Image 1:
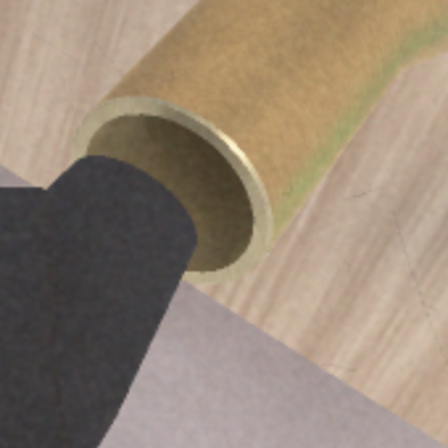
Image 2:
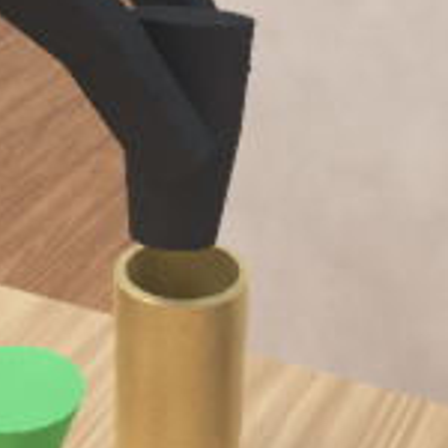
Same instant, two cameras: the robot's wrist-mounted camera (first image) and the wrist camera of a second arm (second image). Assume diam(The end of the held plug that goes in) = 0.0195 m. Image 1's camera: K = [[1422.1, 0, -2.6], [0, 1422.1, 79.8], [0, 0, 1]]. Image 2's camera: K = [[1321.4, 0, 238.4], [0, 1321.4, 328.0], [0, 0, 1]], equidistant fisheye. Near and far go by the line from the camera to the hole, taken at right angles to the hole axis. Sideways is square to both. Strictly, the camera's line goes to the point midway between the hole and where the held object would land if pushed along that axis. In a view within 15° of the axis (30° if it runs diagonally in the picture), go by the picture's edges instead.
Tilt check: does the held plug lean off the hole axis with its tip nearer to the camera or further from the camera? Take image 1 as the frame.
Nearer
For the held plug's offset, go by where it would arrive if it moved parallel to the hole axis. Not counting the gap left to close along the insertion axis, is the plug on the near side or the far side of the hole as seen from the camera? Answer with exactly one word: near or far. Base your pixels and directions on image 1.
near
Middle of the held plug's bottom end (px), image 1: [131, 209]
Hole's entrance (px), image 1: [166, 194]
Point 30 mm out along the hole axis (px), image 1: [10, 378]
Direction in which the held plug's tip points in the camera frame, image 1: [0.55, -0.66, 0.51]
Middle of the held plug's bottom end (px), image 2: [172, 237]
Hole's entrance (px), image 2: [182, 269]
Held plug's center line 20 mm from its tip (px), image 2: [182, 120]
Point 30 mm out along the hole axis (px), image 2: [187, 111]
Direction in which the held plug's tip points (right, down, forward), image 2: [-0.09, 0.93, 0.37]
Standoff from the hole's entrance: 9 mm
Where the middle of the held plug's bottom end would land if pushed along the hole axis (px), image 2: [171, 284]
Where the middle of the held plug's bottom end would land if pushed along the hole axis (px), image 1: [176, 157]
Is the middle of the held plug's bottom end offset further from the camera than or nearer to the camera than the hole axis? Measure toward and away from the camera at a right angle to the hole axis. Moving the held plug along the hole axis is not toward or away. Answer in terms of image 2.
Nearer
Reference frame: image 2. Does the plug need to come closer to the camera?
No.
